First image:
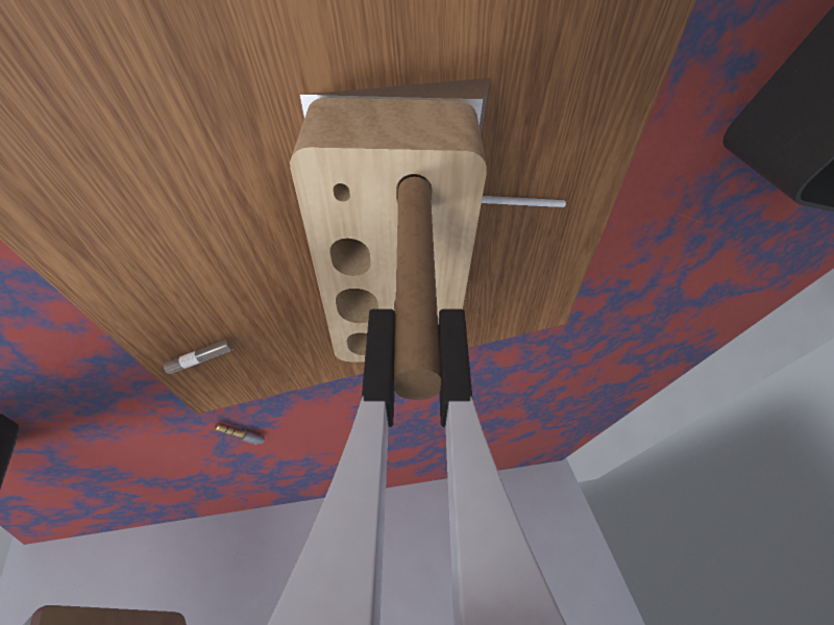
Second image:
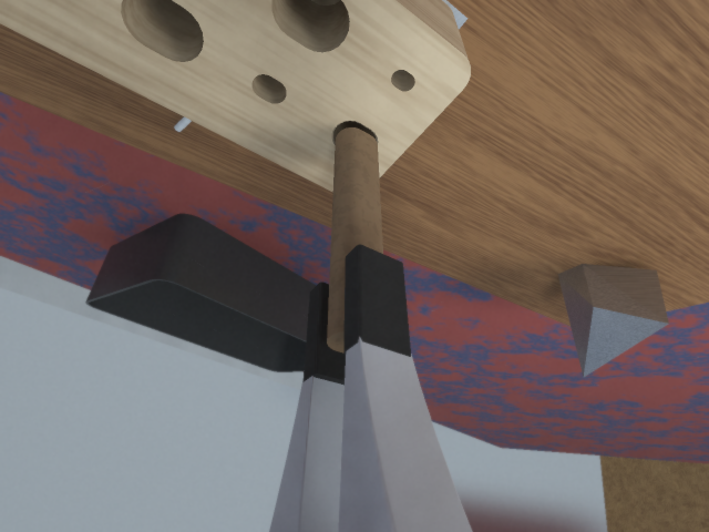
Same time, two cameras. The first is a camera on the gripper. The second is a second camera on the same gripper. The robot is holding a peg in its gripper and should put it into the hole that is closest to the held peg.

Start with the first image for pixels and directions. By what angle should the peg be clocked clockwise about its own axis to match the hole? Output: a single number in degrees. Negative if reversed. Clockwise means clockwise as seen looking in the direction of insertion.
1.4
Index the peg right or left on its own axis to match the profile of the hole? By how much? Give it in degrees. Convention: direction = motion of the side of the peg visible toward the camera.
1.4° right
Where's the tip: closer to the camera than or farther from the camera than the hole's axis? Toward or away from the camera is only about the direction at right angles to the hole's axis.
Closer
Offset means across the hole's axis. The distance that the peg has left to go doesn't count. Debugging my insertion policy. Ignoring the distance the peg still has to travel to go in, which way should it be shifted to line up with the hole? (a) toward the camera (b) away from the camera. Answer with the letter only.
b
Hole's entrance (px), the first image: (413, 194)
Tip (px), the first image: (414, 195)
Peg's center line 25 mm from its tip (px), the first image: (415, 236)
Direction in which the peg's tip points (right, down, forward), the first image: [-0.01, -0.78, 0.63]
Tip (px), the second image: (356, 144)
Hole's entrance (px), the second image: (355, 139)
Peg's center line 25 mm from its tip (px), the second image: (356, 188)
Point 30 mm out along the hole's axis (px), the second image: (355, 191)
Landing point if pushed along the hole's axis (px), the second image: (356, 140)
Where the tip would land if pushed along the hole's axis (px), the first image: (414, 192)
